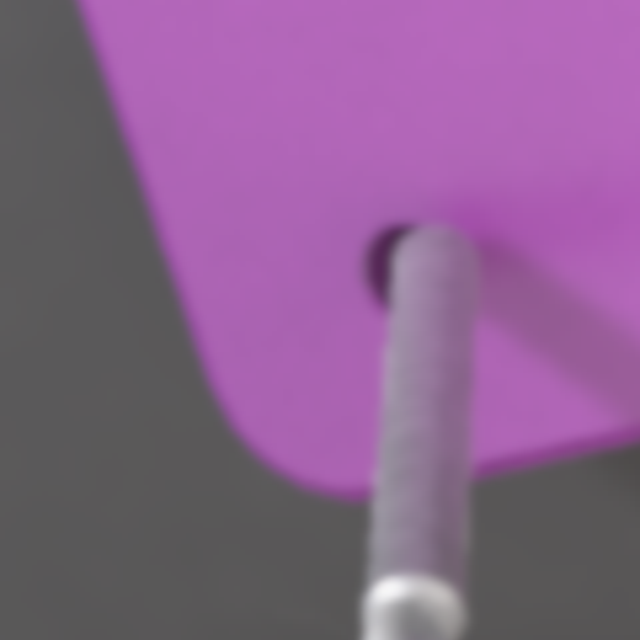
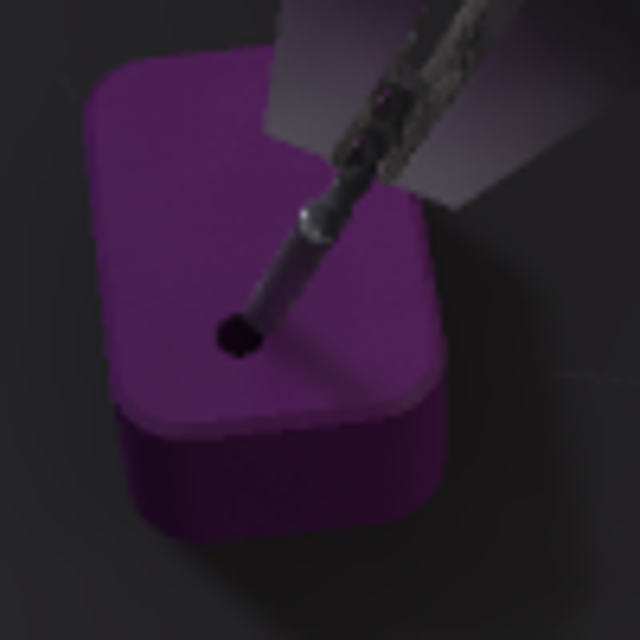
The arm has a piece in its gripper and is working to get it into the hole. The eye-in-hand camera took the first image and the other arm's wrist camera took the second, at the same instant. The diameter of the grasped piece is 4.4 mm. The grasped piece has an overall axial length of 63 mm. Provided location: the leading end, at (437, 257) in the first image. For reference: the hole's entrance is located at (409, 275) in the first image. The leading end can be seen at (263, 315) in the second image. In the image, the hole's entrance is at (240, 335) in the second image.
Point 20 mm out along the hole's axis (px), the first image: (257, 429)
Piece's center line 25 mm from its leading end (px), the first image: (417, 577)
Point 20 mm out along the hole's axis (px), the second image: (228, 221)
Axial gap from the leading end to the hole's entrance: 1.8 mm
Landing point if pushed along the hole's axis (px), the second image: (264, 324)
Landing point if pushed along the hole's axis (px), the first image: (448, 245)
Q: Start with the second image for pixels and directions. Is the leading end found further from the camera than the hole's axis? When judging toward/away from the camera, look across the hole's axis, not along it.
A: Yes
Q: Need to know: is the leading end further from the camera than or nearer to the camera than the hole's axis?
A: Further
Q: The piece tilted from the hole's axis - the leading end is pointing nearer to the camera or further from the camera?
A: Further
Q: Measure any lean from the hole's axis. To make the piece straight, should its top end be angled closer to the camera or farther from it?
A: It should be angled farther from the camera.
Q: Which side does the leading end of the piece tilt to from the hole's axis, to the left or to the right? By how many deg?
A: Left, 13 degrees
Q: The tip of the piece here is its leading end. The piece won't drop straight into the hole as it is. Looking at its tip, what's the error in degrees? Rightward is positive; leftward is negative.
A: -13°
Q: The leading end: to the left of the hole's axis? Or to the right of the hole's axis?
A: Right
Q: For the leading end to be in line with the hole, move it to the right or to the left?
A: Left
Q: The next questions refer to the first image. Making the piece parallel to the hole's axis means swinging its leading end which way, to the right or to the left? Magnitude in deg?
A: Right, 18 degrees
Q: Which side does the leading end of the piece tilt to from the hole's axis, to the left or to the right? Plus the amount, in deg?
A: Left, 18 degrees
